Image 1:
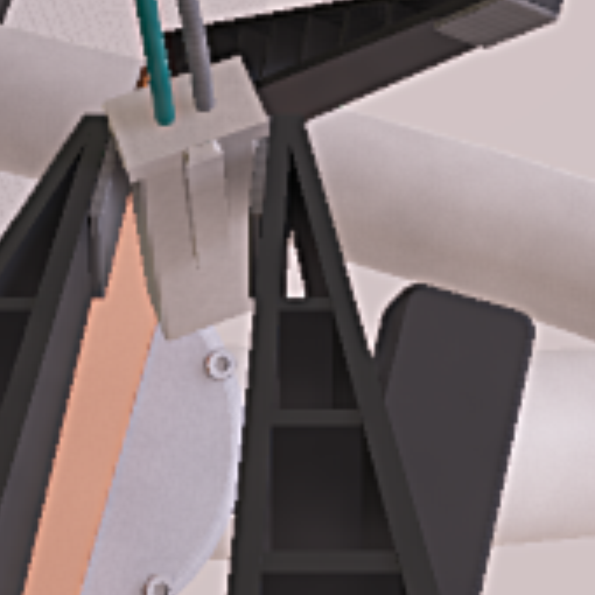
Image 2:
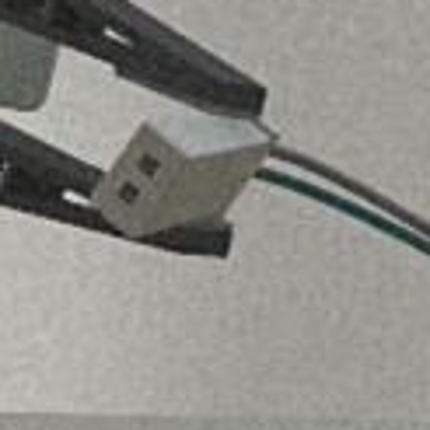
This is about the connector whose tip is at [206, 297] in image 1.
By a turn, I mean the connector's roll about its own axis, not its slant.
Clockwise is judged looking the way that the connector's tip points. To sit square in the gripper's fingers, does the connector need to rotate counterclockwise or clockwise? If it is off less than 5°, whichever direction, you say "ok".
Clockwise
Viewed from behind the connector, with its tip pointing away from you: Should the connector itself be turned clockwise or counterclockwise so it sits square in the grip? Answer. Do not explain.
Clockwise
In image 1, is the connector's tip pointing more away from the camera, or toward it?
Away
